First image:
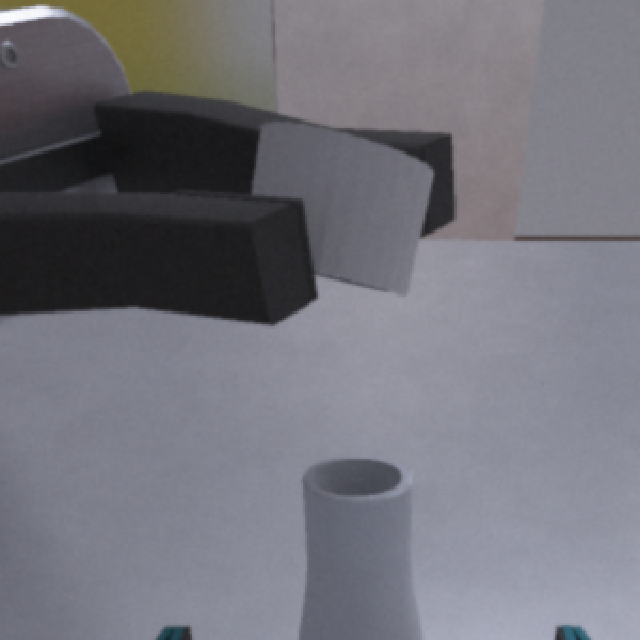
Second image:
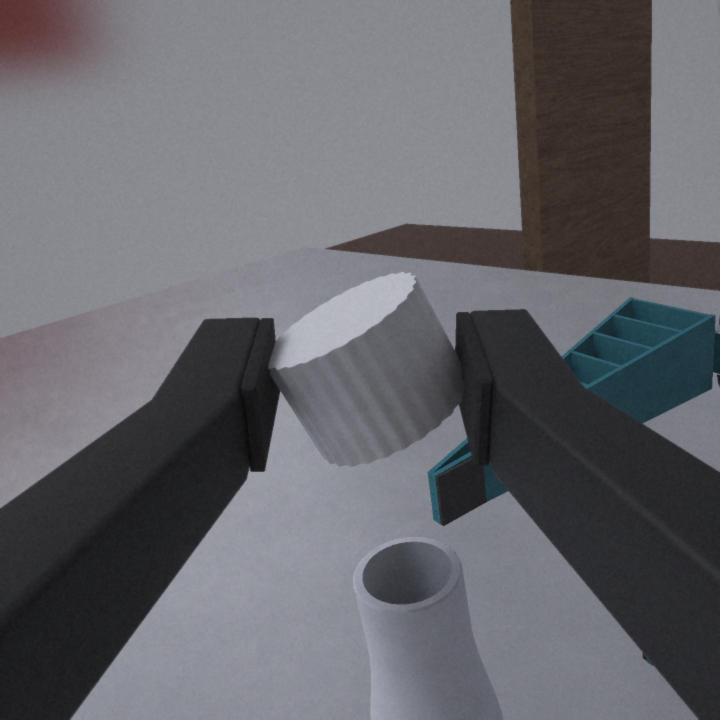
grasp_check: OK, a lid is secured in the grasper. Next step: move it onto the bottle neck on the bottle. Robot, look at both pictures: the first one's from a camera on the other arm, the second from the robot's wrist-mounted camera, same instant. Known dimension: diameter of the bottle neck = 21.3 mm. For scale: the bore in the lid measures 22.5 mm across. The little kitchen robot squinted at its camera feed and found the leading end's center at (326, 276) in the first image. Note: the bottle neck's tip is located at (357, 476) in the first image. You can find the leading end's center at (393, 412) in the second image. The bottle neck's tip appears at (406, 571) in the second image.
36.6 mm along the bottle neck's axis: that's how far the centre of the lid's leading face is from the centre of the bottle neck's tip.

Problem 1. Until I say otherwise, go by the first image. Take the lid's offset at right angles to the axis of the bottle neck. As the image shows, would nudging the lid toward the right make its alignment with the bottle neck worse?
No

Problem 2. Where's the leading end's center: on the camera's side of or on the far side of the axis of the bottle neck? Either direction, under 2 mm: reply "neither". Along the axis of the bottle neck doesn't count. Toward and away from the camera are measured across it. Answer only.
neither

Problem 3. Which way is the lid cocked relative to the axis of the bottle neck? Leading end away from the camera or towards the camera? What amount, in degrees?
13 degrees towards

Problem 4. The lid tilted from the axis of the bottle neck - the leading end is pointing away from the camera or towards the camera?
Towards
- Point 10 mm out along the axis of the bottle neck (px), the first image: (356, 426)
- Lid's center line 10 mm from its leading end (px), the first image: (338, 211)
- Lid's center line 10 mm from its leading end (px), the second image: (364, 364)
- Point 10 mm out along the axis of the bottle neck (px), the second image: (398, 529)
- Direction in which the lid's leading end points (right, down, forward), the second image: [0.48, 0.82, 0.32]
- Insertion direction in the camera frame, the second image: [0.18, 0.89, 0.41]
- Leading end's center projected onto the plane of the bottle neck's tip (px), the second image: (424, 580)
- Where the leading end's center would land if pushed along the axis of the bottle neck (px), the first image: (334, 478)
